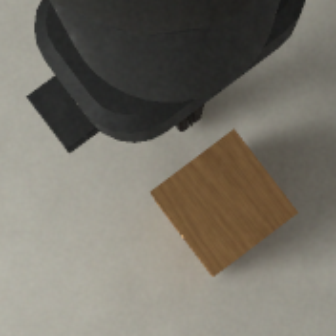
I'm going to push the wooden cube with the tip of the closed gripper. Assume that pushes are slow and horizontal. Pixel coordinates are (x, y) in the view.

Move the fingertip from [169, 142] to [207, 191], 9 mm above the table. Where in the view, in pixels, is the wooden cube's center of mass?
[222, 207]

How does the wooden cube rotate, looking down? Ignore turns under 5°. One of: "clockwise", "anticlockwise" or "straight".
straight
